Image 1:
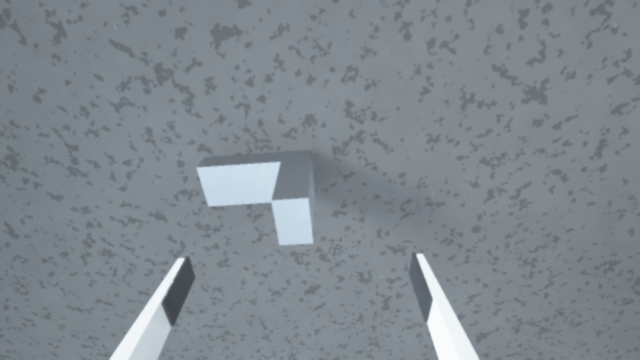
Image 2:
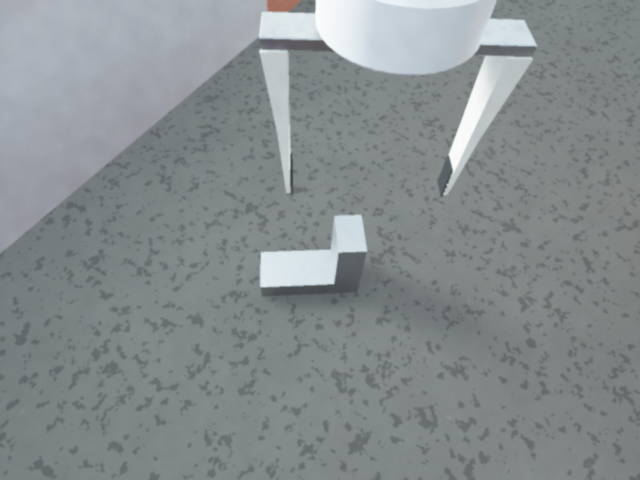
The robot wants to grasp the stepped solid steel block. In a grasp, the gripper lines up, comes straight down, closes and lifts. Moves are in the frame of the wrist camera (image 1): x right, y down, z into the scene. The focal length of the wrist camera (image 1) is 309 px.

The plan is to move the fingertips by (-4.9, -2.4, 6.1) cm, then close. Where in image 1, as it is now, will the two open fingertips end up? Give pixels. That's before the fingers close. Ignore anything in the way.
(155, 201) and (304, 199)

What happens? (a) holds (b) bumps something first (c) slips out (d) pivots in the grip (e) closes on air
b

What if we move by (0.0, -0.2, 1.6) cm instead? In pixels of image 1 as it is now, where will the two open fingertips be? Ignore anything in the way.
(206, 252) and (400, 248)

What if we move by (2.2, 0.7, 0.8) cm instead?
(247, 277) and (452, 273)
